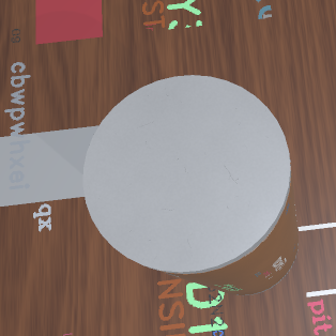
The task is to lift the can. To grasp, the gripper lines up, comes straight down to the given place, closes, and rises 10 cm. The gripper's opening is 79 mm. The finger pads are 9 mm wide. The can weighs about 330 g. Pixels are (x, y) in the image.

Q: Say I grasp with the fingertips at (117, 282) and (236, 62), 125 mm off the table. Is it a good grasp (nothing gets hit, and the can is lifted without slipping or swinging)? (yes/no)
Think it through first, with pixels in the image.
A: Way in: clear.
Between the pads: nothing. They close 3 mm short of it.
Answer: no
